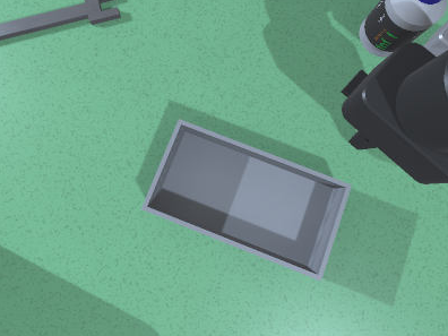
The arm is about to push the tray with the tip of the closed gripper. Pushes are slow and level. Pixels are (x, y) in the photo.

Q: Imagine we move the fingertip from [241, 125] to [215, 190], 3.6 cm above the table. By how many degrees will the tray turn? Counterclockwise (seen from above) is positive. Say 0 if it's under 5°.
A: 29
